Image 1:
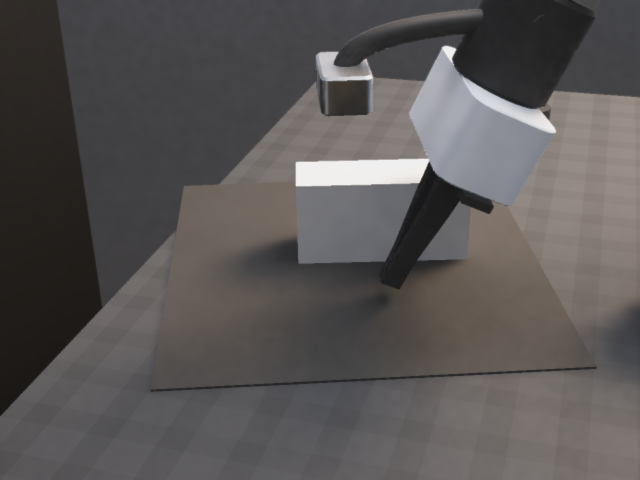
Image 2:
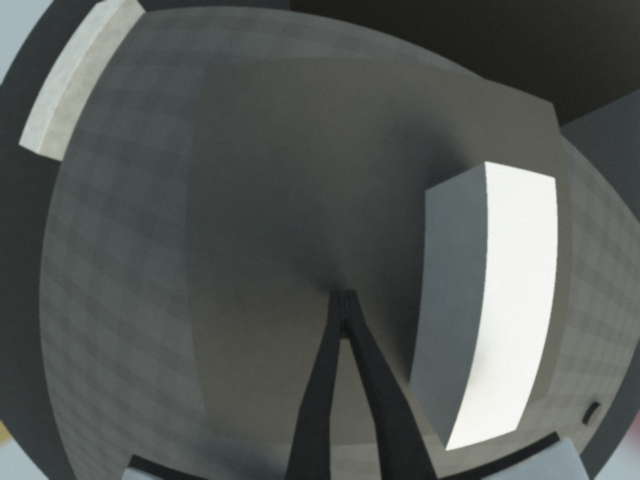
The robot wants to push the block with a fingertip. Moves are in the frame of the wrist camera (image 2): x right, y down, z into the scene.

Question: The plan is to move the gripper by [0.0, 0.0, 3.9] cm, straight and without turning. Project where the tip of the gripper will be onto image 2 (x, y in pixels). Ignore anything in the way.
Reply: [337, 286]

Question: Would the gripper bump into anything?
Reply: Yes.

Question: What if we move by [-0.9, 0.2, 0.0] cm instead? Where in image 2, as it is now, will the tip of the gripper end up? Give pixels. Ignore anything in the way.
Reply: [325, 303]

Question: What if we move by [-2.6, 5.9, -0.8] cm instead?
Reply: [293, 403]

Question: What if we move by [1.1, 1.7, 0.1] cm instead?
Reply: [362, 330]
